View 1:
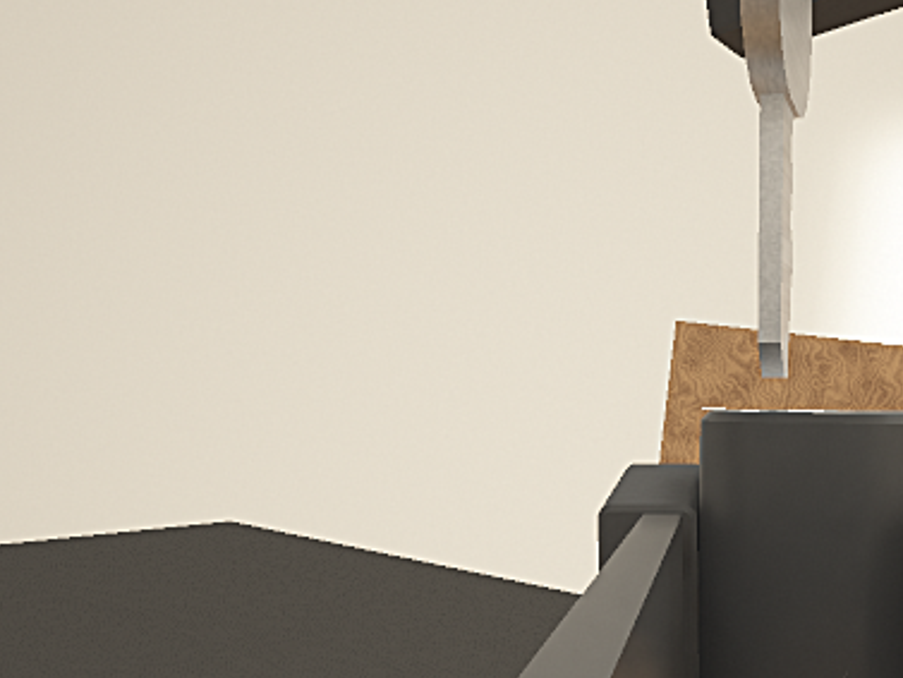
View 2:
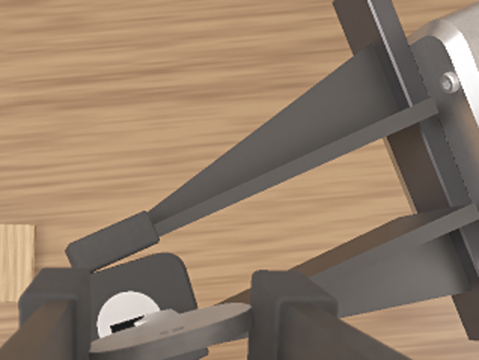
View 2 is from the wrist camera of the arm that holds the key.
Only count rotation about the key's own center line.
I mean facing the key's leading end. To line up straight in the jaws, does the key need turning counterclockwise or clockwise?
Counterclockwise

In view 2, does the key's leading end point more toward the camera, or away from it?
Away

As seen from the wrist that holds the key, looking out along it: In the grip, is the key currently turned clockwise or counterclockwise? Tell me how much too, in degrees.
16 degrees counterclockwise
